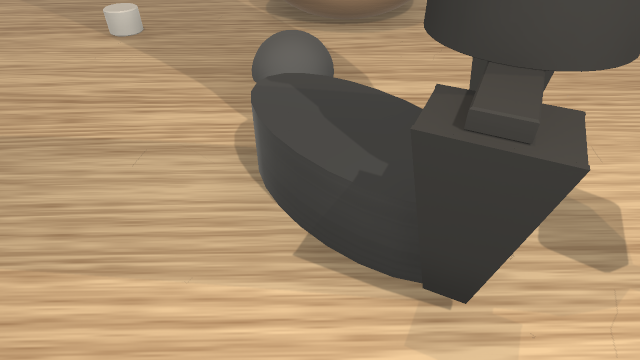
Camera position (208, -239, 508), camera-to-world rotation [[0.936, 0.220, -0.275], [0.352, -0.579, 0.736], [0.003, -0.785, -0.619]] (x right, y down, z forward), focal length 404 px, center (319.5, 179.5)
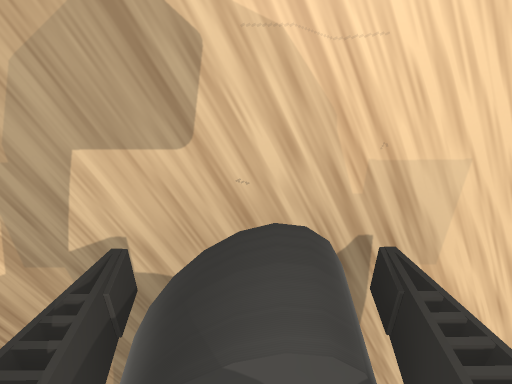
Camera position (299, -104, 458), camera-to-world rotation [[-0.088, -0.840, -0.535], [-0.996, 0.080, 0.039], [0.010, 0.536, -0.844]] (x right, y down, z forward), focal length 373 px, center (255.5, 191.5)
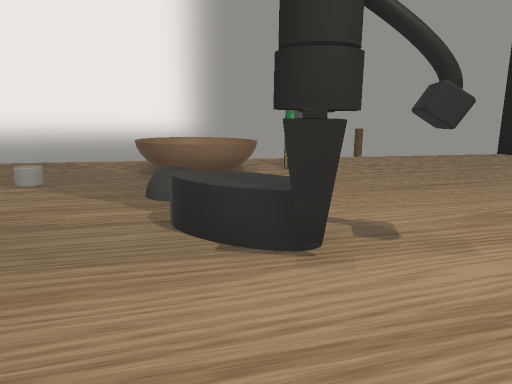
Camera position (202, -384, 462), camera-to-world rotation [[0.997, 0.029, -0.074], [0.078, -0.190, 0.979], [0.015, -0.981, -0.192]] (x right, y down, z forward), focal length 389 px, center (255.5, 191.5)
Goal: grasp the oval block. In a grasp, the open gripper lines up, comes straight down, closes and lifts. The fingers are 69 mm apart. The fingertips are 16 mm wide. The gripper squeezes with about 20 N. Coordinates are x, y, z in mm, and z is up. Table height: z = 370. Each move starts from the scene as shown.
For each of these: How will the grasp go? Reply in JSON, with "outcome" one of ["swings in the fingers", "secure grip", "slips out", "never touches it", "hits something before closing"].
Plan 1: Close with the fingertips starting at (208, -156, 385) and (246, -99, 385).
{"outcome": "slips out"}
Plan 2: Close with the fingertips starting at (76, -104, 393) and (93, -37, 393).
{"outcome": "never touches it"}
